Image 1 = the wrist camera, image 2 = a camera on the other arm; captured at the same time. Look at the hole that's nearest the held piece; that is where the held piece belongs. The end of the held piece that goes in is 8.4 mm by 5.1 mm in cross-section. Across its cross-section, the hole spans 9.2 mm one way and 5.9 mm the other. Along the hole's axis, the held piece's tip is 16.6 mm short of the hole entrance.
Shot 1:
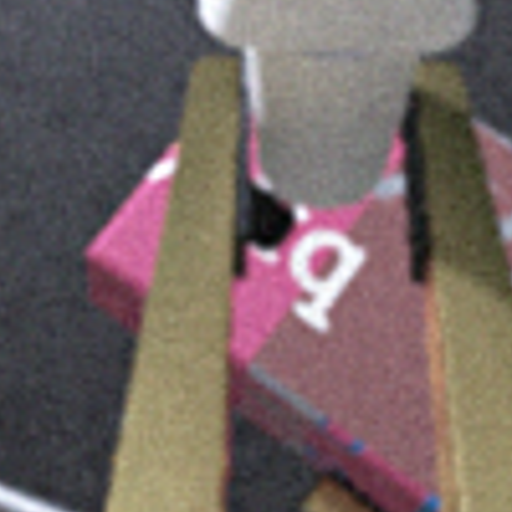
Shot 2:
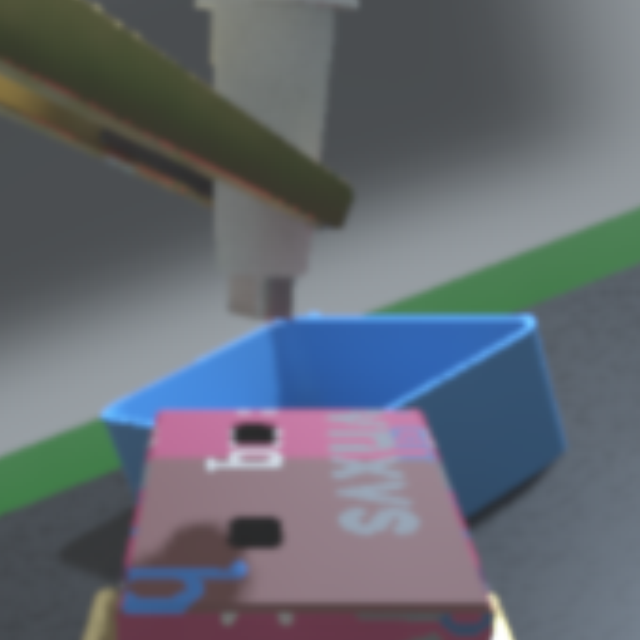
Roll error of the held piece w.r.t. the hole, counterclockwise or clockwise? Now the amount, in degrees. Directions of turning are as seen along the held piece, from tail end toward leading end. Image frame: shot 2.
34.6° counterclockwise
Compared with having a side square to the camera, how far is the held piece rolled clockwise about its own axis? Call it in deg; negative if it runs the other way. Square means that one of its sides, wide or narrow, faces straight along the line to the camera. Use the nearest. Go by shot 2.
-35.6
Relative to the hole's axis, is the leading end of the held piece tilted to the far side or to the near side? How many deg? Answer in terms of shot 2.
5.8° to the near side
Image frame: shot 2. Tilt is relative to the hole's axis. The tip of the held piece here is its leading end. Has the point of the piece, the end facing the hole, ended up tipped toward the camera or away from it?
Toward the camera
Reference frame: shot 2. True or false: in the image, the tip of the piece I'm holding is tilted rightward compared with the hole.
False
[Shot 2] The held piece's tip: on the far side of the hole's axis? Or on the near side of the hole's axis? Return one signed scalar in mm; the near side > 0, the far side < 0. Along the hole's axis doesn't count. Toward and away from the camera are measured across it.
6.0
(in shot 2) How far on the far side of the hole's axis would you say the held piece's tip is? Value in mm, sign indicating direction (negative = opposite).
-6.0
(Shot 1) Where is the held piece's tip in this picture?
(320, 183)
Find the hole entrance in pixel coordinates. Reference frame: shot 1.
(251, 211)
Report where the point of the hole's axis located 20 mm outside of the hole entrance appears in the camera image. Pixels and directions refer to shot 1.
(266, 135)
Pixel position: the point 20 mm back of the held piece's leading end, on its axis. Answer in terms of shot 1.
(330, 74)
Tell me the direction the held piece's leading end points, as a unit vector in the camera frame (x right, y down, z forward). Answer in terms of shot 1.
[-0.03, 0.53, 0.85]
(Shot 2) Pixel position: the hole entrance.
(254, 433)
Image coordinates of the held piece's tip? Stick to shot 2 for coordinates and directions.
(259, 315)
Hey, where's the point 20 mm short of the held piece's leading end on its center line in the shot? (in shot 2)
(267, 134)
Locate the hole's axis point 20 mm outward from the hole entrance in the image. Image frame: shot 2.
(255, 274)
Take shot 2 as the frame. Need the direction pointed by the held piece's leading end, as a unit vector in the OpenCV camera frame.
[-0.05, 0.94, 0.32]
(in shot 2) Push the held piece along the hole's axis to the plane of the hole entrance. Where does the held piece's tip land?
(258, 450)
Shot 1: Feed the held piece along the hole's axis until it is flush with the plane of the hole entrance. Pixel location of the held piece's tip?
(303, 242)
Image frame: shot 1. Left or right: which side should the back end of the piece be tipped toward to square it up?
Right
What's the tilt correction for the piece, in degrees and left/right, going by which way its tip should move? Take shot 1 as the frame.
4.4° left
